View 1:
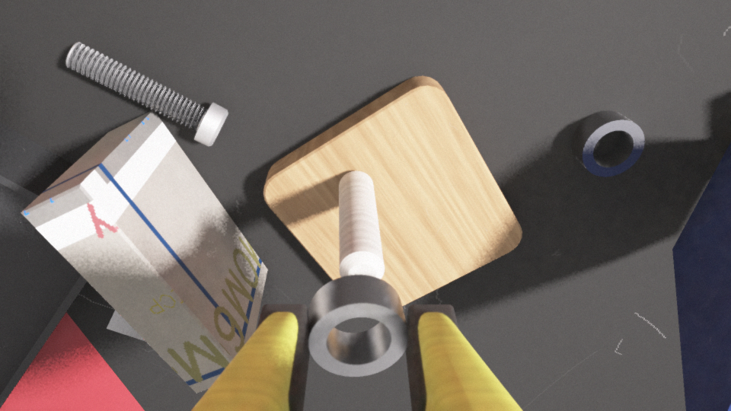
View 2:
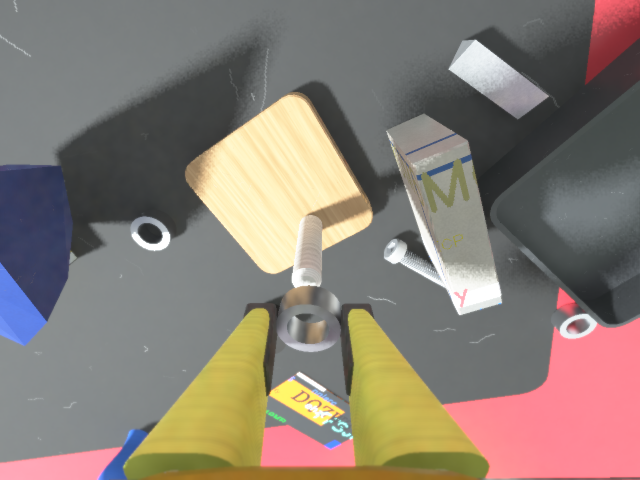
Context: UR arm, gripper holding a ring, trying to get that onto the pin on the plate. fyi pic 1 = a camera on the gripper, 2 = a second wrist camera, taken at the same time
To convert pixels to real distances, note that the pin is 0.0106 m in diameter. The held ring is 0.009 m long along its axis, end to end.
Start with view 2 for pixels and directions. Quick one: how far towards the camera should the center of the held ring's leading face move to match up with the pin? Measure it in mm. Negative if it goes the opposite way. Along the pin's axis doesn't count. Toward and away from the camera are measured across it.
0
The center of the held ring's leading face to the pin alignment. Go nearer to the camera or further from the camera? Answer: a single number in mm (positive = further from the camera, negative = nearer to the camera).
0
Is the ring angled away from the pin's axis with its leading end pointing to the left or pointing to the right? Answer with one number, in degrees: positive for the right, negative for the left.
3
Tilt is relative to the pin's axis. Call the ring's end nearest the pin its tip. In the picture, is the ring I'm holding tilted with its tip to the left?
No
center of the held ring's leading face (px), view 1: (355, 310)
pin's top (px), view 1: (362, 275)
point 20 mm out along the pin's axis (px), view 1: (366, 339)
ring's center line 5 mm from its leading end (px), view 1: (357, 327)
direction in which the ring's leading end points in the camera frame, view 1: [-0.10, -0.50, 0.86]
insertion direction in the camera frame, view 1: [-0.05, -0.50, 0.86]
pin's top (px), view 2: (306, 283)
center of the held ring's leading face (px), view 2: (310, 308)
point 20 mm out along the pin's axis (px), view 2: (303, 325)
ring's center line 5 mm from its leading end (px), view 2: (309, 319)
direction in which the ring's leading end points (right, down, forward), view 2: [0.08, -0.50, 0.86]
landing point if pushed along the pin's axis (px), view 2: (311, 284)
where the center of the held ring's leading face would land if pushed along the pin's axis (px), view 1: (353, 274)
